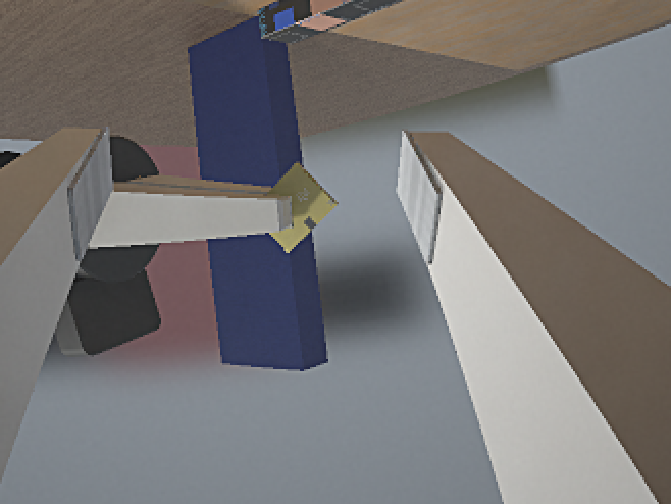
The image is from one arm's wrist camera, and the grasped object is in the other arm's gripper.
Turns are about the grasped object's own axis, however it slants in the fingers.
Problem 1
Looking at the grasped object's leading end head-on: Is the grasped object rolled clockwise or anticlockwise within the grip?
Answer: Anticlockwise
